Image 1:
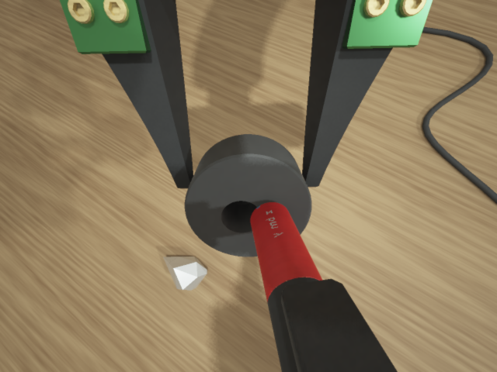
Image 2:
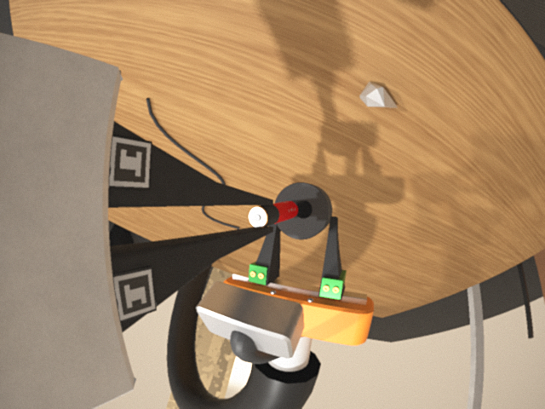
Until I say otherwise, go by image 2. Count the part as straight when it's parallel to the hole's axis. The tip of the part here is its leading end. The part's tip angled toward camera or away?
toward
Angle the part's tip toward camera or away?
away
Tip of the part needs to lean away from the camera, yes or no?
Yes
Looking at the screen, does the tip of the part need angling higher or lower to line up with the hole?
Lower
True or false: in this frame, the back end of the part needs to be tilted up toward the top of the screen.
True
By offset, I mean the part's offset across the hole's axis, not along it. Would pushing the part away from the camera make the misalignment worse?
Yes
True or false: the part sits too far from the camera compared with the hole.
True
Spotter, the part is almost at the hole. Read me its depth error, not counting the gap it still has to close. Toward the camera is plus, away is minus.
-10.4 mm
